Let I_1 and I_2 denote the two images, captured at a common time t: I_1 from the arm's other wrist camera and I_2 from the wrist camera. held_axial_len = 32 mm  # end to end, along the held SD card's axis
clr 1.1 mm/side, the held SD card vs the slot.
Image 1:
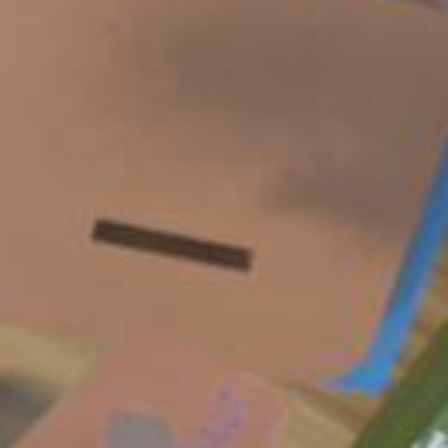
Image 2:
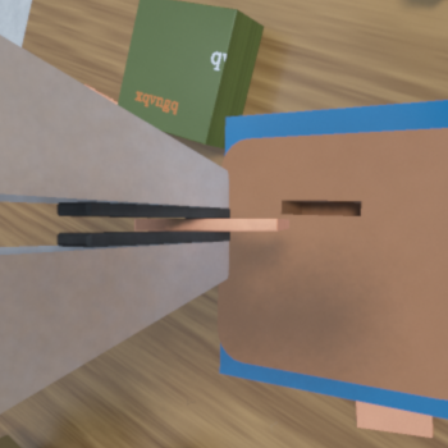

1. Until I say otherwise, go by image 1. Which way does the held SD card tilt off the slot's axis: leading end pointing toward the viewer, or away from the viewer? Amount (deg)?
9 deg away

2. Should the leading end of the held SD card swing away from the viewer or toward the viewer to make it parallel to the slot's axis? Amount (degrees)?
9 deg toward

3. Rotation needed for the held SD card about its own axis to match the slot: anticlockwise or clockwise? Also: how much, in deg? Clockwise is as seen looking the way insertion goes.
2 deg clockwise

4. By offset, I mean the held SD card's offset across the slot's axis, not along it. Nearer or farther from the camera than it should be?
nearer

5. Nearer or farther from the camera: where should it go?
farther

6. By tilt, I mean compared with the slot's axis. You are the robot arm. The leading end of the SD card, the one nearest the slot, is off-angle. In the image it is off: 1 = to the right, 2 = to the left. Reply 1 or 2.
1

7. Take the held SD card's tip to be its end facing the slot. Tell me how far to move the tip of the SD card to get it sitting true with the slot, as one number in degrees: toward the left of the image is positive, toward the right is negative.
27°

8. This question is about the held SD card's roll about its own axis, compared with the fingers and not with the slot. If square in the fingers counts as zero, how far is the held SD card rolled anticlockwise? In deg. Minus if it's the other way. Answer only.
0
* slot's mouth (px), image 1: [173, 245]
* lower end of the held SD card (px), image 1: [212, 366]
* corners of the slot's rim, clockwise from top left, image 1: [96, 217], [256, 250], [249, 273], [90, 240]
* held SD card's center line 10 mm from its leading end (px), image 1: [180, 405]
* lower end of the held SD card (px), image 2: [237, 224]
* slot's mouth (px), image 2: [319, 207]
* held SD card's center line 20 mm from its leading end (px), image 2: [220, 224]
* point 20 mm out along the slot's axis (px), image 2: [283, 205]
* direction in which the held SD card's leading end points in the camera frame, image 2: [-0.03, -0.01, 1.00]
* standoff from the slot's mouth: 35 mm
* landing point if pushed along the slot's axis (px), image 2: [309, 224]
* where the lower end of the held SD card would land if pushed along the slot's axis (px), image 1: [201, 224]

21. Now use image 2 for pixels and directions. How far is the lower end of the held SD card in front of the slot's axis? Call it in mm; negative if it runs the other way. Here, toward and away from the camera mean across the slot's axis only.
-3

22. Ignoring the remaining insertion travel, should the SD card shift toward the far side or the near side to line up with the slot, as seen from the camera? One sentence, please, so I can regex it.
It should shift toward the near side.
